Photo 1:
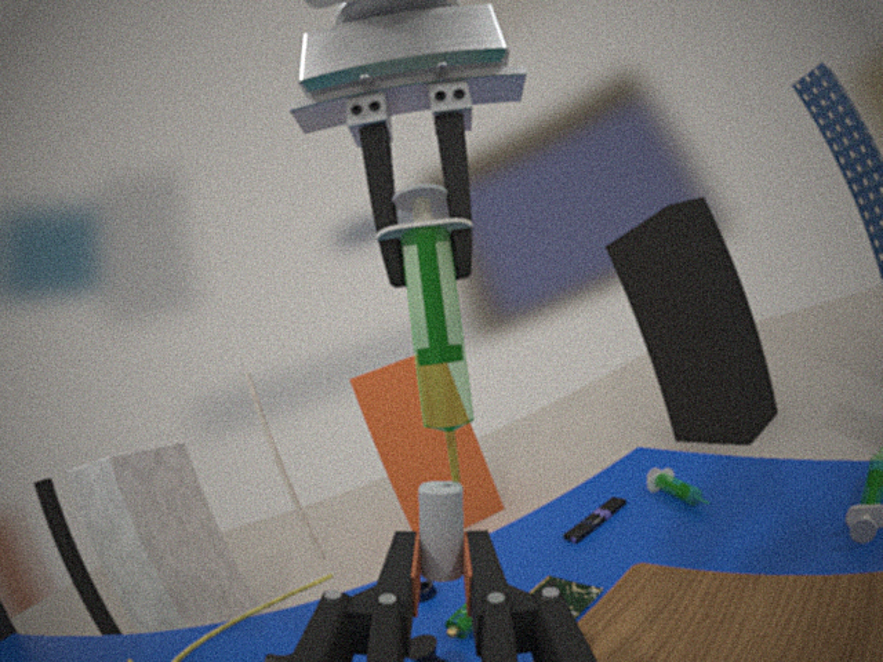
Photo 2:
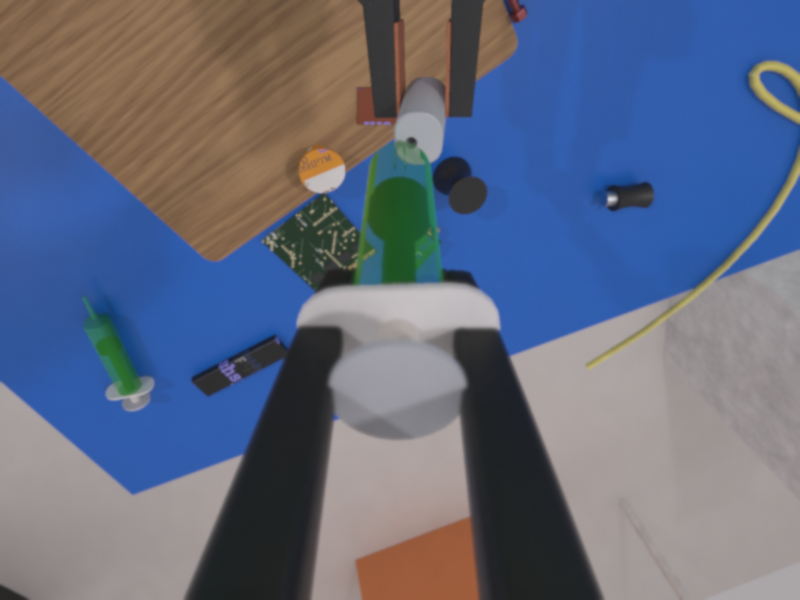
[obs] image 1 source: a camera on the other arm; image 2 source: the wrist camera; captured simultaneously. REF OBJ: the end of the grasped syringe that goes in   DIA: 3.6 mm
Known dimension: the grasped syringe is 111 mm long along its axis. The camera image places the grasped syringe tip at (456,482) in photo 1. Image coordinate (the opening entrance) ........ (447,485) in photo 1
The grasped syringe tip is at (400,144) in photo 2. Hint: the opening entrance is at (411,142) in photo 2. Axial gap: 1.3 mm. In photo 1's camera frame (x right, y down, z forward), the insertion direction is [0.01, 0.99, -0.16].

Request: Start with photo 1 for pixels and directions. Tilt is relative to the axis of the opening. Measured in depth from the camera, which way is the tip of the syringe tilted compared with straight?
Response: Away from the camera

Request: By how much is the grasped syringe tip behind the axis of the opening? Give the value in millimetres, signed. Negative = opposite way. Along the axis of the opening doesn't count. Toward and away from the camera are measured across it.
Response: -0.1

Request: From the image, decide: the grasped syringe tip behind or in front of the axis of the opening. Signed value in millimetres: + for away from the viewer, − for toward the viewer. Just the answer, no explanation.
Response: -0.1

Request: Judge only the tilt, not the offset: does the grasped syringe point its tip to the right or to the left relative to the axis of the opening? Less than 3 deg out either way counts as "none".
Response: right

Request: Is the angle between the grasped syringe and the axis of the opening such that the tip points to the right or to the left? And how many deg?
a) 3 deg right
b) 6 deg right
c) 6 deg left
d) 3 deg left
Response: b

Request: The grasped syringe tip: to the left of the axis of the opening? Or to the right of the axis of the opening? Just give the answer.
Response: right

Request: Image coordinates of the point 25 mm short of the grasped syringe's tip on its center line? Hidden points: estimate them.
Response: (448,417)

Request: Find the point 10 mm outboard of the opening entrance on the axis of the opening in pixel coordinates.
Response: (446,459)

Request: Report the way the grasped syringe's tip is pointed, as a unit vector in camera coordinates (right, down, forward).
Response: [0.13, 0.99, -0.10]

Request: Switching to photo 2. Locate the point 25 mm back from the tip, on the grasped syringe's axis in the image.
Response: (400,175)

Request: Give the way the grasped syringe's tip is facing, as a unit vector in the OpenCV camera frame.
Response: [0.00, -0.61, 0.79]

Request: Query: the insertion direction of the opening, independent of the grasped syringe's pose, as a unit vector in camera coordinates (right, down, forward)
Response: [0.12, -0.65, 0.75]

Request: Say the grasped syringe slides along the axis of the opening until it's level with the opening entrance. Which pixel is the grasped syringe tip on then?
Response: (400,142)

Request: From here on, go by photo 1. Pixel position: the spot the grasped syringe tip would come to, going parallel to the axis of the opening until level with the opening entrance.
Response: (456,485)

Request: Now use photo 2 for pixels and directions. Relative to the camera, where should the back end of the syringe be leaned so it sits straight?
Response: Away from the camera

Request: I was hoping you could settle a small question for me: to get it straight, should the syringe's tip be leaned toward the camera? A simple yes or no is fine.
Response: Yes
